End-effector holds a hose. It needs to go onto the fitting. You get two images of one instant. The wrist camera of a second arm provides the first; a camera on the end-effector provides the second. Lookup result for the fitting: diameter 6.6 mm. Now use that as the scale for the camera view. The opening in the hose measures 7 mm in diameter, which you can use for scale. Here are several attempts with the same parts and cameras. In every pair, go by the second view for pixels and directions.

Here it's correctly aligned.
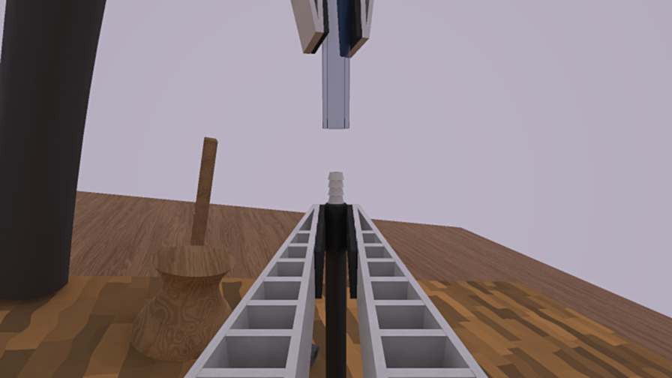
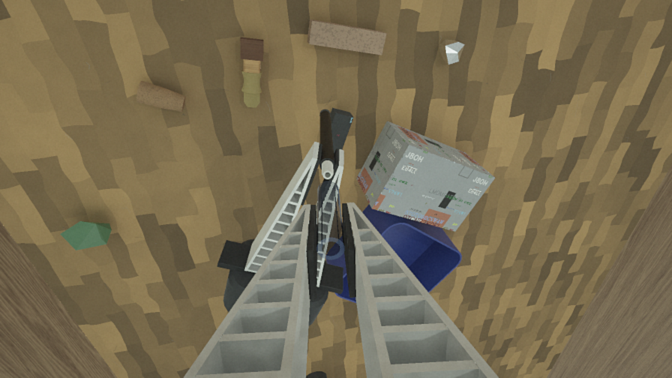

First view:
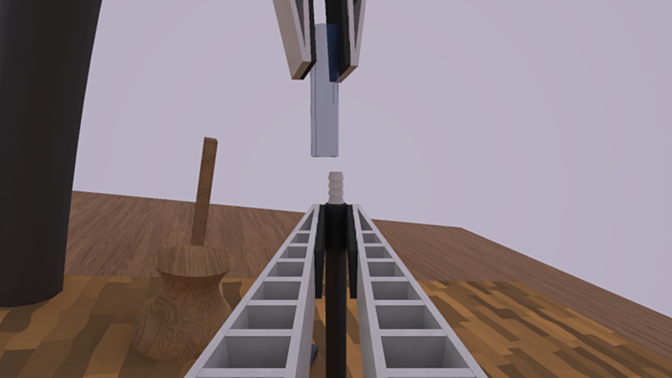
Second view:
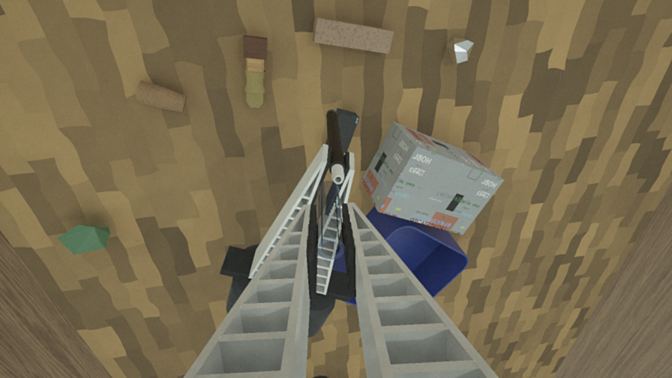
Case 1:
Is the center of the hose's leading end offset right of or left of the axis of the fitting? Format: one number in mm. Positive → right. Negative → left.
-5.5
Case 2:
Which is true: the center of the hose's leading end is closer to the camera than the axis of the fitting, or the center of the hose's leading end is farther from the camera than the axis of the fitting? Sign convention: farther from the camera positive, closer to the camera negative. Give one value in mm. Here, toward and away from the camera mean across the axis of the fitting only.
2.2

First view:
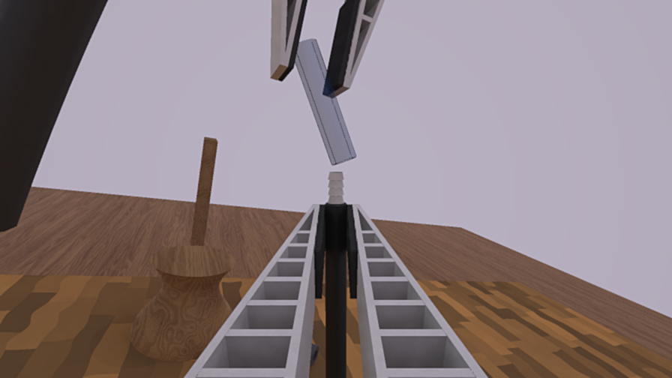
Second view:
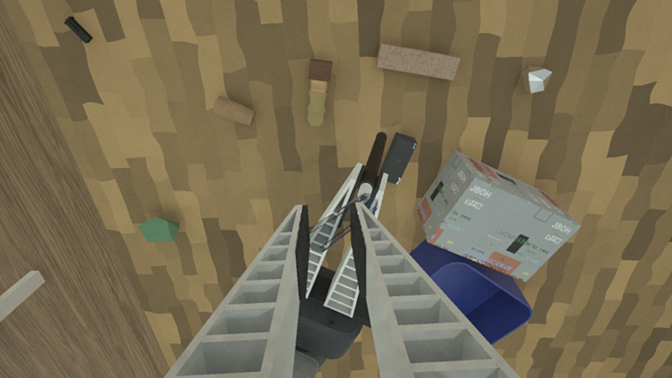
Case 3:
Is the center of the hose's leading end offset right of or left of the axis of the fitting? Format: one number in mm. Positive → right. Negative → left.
3.4

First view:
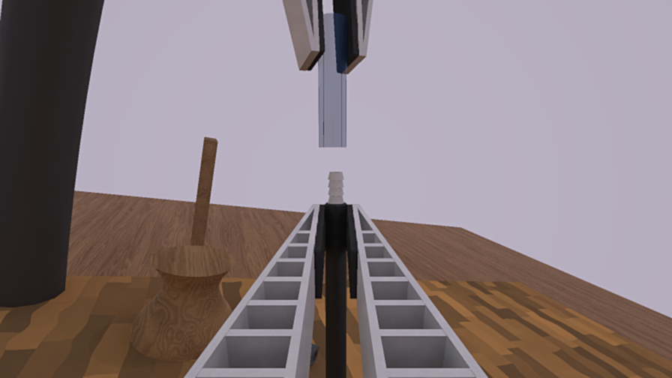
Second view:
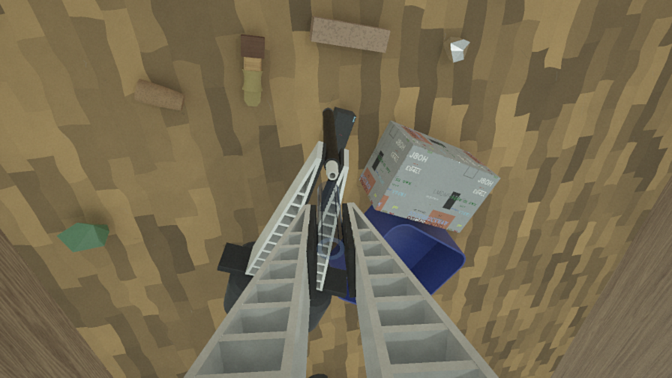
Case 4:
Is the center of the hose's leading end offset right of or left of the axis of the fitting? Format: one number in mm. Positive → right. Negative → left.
-2.6
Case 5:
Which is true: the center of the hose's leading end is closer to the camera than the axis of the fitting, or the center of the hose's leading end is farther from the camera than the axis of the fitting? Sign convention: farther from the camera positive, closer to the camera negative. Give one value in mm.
3.0
